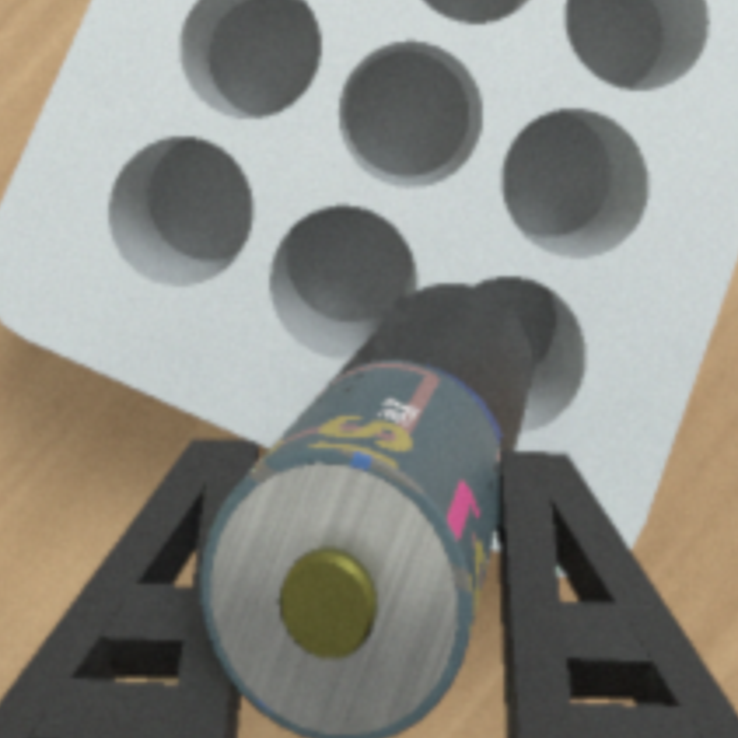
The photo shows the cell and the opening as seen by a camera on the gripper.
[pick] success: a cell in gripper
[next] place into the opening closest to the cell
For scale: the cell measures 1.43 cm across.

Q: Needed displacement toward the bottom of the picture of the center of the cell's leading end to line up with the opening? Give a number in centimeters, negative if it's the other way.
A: 0.11
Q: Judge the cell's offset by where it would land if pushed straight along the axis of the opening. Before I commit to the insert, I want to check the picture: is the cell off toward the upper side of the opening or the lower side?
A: It's off toward the upper side in the picture.
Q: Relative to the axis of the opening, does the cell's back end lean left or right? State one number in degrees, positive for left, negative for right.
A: 11
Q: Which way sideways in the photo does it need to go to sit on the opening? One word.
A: right
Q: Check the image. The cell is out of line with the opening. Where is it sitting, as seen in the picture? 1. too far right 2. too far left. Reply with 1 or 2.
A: 2
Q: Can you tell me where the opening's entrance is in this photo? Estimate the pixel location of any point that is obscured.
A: (510, 353)
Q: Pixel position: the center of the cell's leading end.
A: (454, 362)
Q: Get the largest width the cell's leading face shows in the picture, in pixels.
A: 164 px
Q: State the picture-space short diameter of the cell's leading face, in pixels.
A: 151 px
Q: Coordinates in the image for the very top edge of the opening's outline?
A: (509, 275)
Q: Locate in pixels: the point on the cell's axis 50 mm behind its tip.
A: (331, 597)
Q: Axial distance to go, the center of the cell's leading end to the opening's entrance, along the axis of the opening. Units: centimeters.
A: Unclear when looking along the axis: roughly 0.50 to 1.80 cm. A side view would settle it.
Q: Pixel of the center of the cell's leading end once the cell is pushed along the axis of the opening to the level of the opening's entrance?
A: (449, 341)
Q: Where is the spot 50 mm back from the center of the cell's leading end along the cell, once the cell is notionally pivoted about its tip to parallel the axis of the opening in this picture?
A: (512, 569)
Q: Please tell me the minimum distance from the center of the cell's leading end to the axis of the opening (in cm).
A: 0.62 cm
